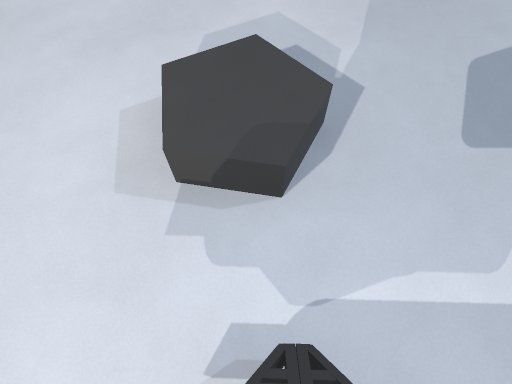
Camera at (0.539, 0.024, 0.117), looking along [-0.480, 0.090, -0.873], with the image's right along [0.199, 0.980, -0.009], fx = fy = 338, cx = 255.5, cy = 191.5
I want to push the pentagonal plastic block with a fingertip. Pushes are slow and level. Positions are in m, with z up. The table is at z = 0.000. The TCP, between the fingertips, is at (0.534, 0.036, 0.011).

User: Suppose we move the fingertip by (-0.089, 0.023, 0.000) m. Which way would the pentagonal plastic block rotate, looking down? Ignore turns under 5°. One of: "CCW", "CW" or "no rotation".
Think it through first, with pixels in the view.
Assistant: The push goes from (295, 351) to (294, 108).
In the view, it goes mostly up.
The center of mass is at (241, 114).
The push's line passes right of the center of mass.
Pushing up, right of the center of mass, turns it counterclockwise.
Answer: CCW
